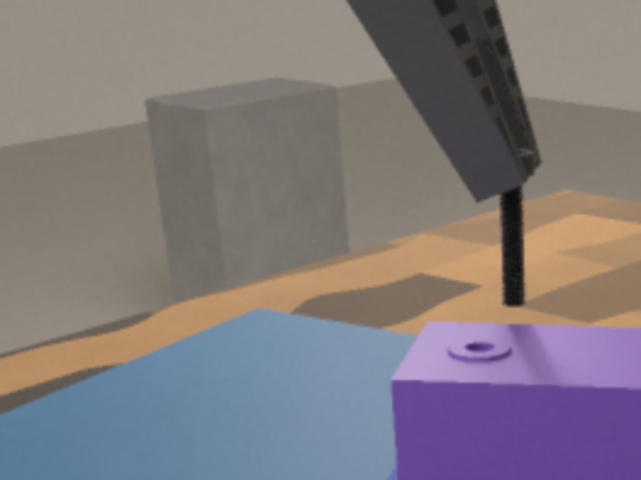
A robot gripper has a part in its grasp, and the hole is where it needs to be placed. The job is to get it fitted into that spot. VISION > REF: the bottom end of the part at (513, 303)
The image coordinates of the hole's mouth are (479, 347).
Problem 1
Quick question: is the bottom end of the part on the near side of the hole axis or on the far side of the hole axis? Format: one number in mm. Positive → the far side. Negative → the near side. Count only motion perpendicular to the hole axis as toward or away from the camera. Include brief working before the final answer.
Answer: Tip at (513, 303), hole at (479, 347)
Gap along the axis ≈ 1.5 mm
Pushed straight in, it lands at (514, 309)
Its miss has a component of 36.7 px to the far side
Scale that way ≈ 1.3 px/mm
Offset = 36.7 / 1.3 = 28.2 mm
Answer: 28.2

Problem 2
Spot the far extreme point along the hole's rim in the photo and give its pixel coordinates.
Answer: (479, 342)

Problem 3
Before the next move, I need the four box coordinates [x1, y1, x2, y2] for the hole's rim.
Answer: [464, 342, 494, 352]

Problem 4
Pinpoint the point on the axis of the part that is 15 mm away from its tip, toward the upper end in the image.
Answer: (512, 243)

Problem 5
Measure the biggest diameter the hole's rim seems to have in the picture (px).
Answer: 30

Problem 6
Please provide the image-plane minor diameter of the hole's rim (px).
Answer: 10

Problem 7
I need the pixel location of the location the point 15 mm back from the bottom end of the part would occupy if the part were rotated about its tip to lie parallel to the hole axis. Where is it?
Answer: (512, 243)

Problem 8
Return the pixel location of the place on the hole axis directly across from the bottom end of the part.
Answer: (479, 340)
